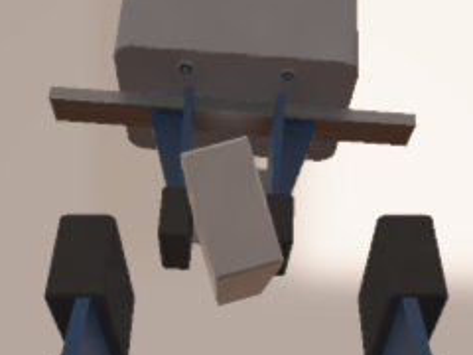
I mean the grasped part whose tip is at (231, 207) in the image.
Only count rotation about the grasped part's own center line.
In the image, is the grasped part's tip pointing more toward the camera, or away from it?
Toward
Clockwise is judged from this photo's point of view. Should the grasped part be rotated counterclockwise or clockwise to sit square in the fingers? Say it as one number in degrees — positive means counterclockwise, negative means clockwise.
-19.5
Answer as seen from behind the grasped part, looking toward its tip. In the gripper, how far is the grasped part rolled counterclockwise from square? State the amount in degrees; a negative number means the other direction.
-19.5
